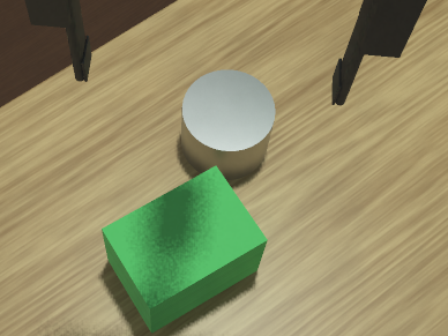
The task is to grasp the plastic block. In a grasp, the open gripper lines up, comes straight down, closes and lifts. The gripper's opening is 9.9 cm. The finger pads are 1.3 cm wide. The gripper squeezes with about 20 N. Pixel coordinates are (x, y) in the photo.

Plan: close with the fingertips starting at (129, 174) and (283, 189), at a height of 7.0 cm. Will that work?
No
